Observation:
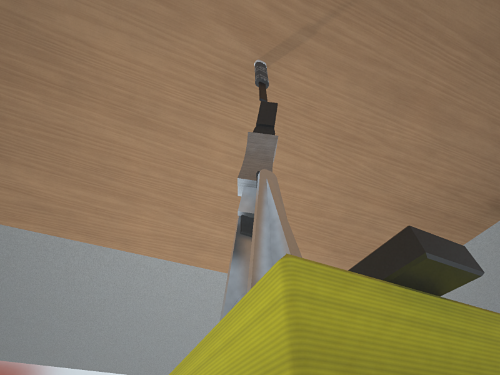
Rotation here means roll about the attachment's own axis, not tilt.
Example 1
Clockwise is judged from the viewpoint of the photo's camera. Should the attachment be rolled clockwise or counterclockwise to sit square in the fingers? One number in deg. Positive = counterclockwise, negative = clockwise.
-22
